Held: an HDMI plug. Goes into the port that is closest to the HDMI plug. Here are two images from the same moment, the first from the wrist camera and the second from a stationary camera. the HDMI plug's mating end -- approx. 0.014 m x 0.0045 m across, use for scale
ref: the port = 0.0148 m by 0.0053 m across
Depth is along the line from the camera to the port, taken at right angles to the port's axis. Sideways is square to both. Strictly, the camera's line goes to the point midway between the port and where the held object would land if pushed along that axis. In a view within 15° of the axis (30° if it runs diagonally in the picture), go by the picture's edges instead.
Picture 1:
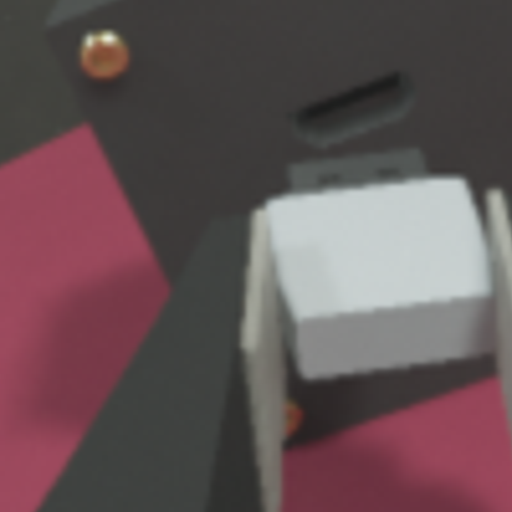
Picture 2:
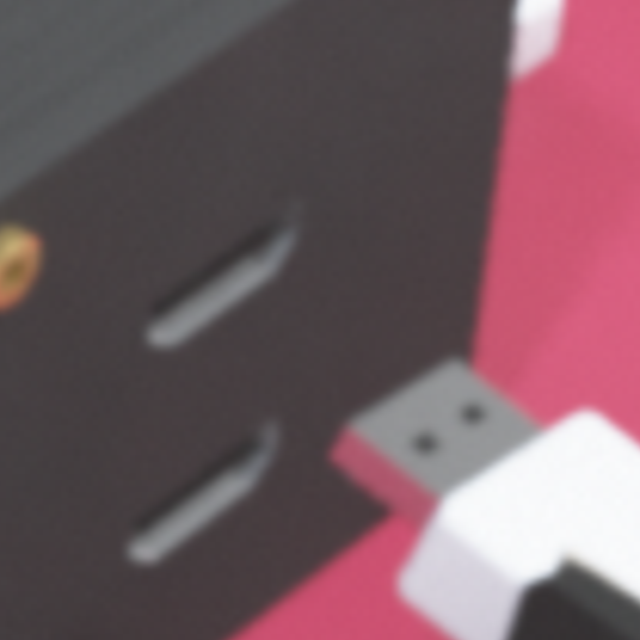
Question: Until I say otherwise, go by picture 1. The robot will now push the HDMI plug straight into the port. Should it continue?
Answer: Not yet. Swing the HDMI plug's back end 6° left and 9° toward the camera, pivoting on its tip. Turn it 18° counterclockwise, as seen from its back end. Move the HDMI plug 1.4 mm toward the camera. Then guide it straight in.
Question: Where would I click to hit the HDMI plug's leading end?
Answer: (354, 173)
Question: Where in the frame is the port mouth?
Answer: (354, 111)
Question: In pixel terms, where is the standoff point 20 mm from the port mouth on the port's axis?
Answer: (358, 178)
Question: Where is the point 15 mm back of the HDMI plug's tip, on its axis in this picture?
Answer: (375, 250)
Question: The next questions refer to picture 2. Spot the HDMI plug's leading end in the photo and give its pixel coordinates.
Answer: (385, 414)
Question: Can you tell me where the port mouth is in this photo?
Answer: (225, 280)
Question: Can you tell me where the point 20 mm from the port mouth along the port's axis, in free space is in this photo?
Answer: (452, 434)
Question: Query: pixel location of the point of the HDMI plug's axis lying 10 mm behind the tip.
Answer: (502, 507)
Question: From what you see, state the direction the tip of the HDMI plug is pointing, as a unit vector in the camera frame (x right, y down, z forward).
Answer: [-0.73, -0.56, 0.40]
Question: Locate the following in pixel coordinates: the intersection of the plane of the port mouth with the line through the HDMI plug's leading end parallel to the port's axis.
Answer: (216, 298)
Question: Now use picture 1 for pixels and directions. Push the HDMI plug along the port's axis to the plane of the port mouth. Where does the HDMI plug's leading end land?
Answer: (352, 123)
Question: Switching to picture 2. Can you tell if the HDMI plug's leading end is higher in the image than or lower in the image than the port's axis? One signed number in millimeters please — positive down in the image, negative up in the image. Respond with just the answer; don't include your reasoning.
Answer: 1.4
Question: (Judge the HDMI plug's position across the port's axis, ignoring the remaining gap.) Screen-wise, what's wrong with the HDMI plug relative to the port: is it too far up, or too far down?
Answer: It's too far down on the screen.
